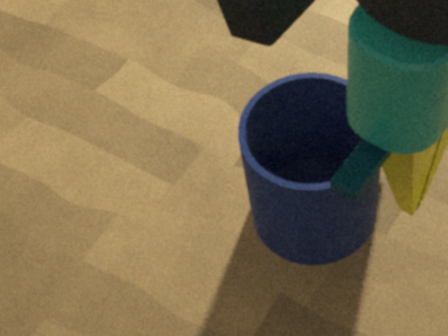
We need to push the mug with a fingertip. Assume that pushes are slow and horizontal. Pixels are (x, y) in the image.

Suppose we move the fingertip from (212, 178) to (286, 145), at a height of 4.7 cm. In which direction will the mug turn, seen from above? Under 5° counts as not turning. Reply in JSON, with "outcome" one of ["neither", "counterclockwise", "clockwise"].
{"outcome": "clockwise"}
